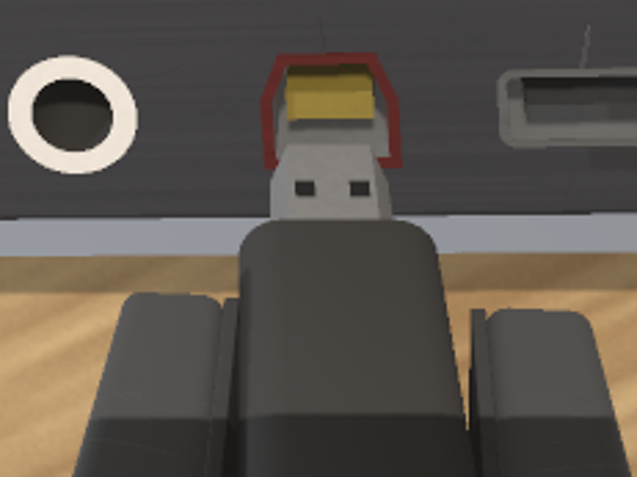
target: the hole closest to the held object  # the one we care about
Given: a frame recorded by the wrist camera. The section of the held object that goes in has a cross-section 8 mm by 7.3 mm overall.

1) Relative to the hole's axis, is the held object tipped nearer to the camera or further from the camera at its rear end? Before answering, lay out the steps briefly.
Tip at [328, 191]
20 mm back along its center line: [344, 380]
If it were straight, that would be at [321, 390]
The difference has a component of 10.7 px nearer to the camera
At about 14.81 px/mm, that's 10.7 / 14.81 = 0.7 mm
Its rear end leans asin(0.7 / 20) = 2° that way, so its tip points further from the camera
=> nearer
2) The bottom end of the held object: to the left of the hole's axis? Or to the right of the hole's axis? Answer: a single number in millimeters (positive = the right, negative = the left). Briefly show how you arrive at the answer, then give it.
Tip at [328, 191], hole at [329, 111]
Gap along the axis ≈ 11.4 mm
Pushed straight in, it lands at [331, 102]
Its miss has a component of 1.8 px to the right
Scale that way ≈ 13.7 px/mm
Offset = 1.8 / 13.7 = 0.1 mm
=> 0.1
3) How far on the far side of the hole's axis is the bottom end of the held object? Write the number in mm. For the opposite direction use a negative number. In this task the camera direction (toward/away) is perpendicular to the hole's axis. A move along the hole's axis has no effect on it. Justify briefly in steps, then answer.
Tip at [328, 191], hole at [329, 111]
Gap along the axis ≈ 11.4 mm
Pushed straight in, it lands at [331, 102]
Its miss has a component of 9.1 px nearer to the camera
Scale that way ≈ 12.21 px/mm
Offset = 9.1 / 12.21 = 0.7 mm
=> -0.7
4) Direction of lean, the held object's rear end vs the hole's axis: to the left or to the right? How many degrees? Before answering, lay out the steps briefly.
Tip at [328, 191]
20 mm back along its center line: [344, 380]
If it were straight, that would be at [321, 390]
The difference has a component of 22.6 px to the right
At about 17.3 px/mm, that's 22.6 / 17.3 = 1.3 mm
Its rear end leans asin(1.3 / 20) = 4° that way, so its tip points to the left
=> 4 deg right
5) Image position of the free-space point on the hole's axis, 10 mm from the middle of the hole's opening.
[326, 189]
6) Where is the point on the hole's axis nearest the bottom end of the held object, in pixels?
[326, 201]
